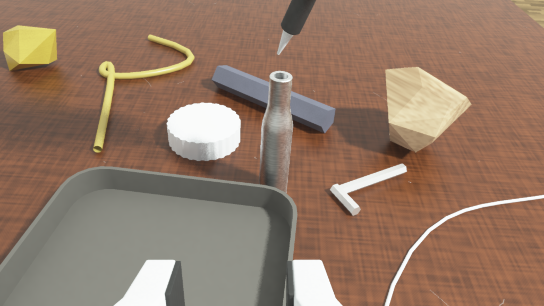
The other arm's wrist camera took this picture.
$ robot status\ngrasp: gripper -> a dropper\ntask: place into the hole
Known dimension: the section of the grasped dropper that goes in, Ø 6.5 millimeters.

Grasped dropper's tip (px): (278, 54)
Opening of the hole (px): (281, 76)
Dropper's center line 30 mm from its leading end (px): (301, 4)
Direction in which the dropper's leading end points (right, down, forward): [-0.38, 0.67, 0.64]
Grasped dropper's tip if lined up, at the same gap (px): (282, 53)
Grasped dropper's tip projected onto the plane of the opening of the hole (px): (276, 76)
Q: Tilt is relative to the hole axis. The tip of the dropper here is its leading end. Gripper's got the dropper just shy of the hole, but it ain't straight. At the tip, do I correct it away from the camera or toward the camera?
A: Toward
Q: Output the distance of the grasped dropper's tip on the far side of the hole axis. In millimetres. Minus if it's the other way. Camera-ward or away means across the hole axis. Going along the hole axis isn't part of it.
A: -1.0
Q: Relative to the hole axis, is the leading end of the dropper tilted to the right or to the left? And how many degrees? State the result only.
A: Left, 19°
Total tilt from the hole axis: 20°
